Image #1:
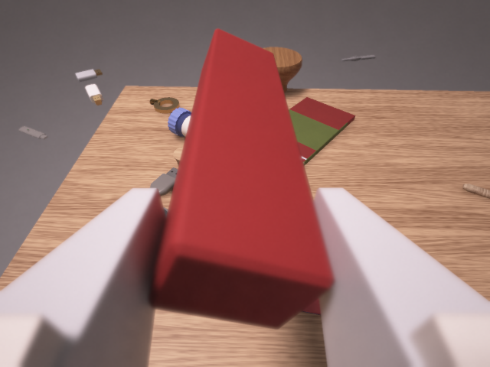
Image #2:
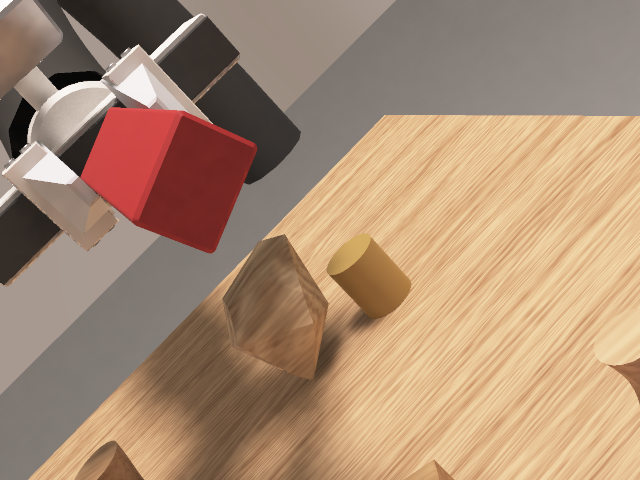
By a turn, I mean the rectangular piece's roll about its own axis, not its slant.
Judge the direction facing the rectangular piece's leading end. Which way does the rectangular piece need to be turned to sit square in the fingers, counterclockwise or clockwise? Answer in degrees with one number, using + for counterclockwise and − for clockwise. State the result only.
-23
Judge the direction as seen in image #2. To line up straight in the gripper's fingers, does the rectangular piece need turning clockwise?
yes
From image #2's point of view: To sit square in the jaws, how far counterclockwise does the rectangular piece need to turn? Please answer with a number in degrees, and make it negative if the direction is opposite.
-23
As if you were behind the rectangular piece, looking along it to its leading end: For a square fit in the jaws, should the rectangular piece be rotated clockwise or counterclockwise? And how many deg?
23° counterclockwise
